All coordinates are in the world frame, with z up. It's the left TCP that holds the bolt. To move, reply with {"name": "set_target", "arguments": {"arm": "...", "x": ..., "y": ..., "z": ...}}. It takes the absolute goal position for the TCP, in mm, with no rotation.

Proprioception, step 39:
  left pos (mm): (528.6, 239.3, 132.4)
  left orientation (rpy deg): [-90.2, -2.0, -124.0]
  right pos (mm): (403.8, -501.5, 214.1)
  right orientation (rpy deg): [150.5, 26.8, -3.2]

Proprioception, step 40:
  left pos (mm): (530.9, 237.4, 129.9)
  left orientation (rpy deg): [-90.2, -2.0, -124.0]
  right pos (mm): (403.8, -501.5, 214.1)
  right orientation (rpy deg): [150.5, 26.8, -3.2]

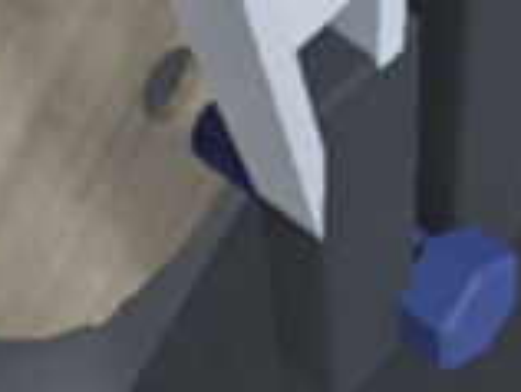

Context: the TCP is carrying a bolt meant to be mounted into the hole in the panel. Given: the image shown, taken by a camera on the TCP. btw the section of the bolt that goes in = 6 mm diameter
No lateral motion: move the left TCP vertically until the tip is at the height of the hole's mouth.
{"name": "set_target", "arguments": {"arm": "left", "x": 530.9, "y": 237.4, "z": 125.0}}

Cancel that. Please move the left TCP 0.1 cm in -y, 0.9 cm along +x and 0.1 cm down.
{"name": "set_target", "arguments": {"arm": "left", "x": 539.9, "y": 236.4, "z": 128.9}}
